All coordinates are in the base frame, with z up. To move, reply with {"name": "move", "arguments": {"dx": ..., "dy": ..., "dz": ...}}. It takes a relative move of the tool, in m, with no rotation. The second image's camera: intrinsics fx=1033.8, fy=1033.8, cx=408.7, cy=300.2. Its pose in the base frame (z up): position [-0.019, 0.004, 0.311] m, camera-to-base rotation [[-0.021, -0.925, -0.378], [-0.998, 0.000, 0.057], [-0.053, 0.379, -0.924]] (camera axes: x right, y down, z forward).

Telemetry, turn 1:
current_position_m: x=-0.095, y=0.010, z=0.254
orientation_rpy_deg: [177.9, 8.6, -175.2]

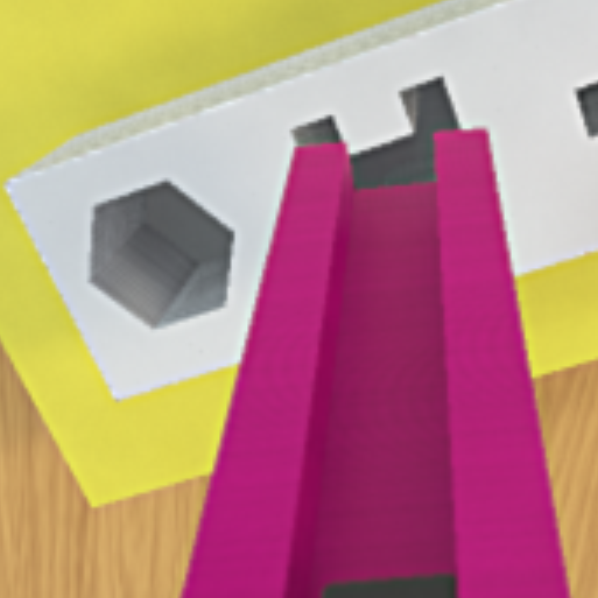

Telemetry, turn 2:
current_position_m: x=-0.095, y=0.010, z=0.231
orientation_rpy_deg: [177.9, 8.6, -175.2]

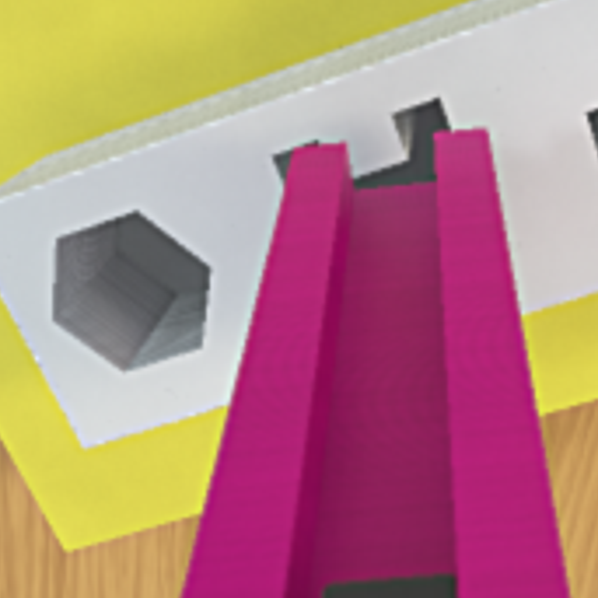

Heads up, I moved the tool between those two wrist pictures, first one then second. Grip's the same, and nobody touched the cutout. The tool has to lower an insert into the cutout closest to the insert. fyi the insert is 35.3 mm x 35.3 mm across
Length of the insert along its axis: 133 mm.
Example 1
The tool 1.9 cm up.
{"name": "move", "arguments": {"dx": 0.000, "dy": 0.000, "dz": 0.019}}
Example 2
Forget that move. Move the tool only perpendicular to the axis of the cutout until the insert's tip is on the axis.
{"name": "move", "arguments": {"dx": -0.002, "dy": 0.004, "dz": 0.000}}
